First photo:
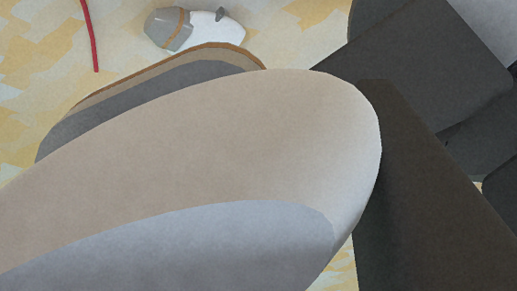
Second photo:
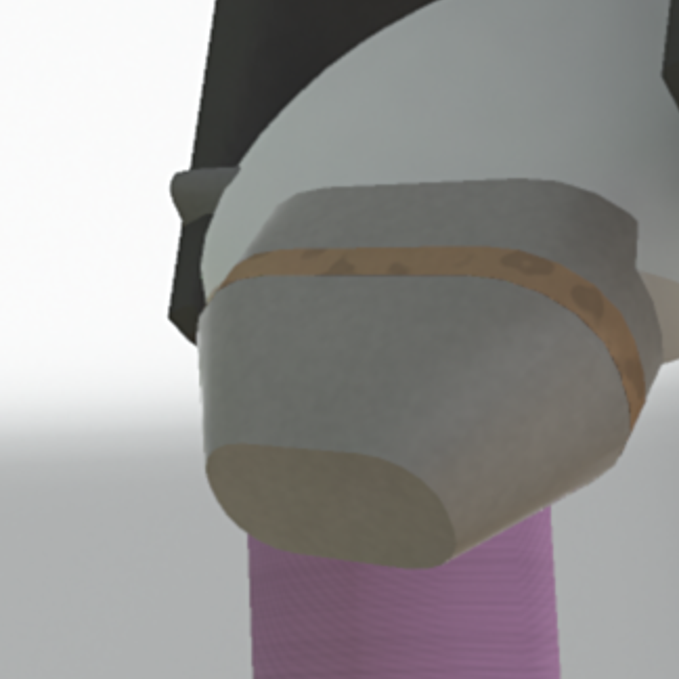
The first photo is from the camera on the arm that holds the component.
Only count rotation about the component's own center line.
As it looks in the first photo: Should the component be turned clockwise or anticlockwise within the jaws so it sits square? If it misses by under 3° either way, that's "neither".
Clockwise
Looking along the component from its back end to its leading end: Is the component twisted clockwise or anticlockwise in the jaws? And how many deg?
Anticlockwise, 24.5°
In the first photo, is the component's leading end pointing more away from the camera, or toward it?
Away
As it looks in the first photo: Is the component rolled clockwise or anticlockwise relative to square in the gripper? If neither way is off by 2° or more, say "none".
Anticlockwise
